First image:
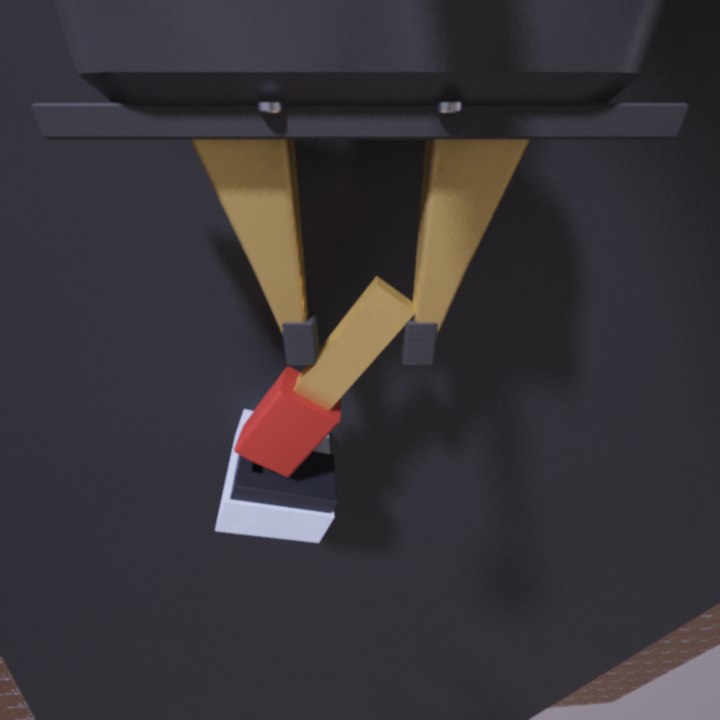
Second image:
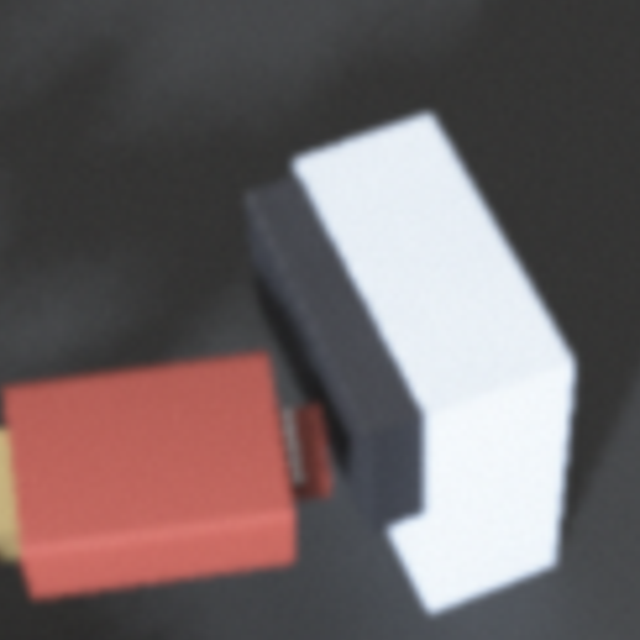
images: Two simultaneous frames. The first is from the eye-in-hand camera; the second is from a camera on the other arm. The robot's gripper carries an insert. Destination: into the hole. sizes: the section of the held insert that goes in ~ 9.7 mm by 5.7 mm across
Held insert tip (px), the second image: [324, 450]
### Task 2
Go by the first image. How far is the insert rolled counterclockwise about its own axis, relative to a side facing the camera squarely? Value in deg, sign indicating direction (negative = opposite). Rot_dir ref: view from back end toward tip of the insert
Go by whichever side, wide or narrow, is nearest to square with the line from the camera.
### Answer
18
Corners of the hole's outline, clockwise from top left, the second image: [314, 363], [350, 434], [351, 465], [317, 395]
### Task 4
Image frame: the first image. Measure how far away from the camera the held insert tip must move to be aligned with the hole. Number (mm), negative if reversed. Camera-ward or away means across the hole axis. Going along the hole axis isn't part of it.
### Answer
0
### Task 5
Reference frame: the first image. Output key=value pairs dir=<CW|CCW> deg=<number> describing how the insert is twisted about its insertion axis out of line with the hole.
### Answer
dir=CW deg=7
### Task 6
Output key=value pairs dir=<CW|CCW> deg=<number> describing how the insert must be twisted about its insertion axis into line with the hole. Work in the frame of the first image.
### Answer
dir=CCW deg=7
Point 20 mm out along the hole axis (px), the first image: [282, 430]
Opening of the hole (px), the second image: [333, 414]
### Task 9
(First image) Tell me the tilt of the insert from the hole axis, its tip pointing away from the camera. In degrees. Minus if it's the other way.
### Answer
-1
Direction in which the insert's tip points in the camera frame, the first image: [-0.59, 0.69, 0.42]
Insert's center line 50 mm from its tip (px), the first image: [334, 367]
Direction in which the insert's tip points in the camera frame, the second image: [0.99, -0.13, 0.10]
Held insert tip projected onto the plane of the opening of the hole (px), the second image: [345, 442]
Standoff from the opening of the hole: 3 mm
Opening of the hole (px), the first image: [267, 466]
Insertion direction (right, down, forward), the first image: [-0.39, 0.79, 0.48]
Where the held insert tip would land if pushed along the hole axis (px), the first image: [257, 463]
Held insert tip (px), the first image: [259, 458]
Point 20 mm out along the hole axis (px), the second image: [179, 471]
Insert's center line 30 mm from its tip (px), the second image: [78, 484]
